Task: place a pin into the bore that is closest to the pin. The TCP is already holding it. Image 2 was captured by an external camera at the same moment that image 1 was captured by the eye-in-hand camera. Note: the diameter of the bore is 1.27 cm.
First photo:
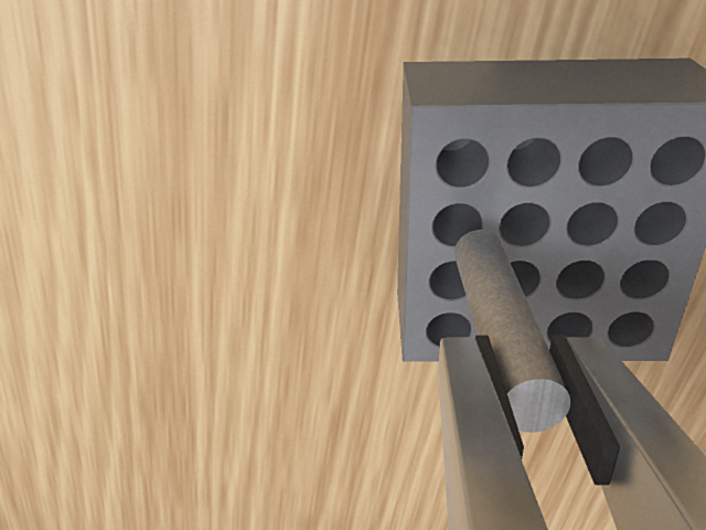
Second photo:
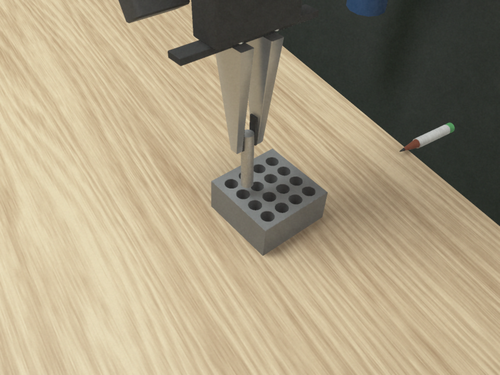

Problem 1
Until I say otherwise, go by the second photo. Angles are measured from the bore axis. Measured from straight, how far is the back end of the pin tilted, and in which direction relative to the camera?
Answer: 4°, away from the camera

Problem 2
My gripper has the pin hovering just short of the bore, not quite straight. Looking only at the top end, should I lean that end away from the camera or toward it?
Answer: Toward the camera.

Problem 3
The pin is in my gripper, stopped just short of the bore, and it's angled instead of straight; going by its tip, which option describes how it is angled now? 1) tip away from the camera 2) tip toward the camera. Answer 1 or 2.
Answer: 2

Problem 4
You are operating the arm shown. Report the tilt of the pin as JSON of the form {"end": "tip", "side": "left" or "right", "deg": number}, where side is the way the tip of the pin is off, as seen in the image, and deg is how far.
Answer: {"end": "tip", "side": "right", "deg": 2}

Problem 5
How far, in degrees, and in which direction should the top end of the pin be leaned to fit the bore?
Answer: 2° to the right

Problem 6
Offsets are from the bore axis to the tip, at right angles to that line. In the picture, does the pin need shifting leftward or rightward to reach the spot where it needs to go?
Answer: It needs shifting leftward.

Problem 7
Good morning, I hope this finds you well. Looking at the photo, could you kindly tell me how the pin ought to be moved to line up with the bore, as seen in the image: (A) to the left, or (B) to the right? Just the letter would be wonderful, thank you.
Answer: A

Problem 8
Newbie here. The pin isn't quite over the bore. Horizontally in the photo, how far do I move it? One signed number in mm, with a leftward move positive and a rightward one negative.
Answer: +3.0 mm

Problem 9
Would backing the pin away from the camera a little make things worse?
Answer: Yes

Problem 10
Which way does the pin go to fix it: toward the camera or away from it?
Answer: Toward the camera, 2.1 mm.
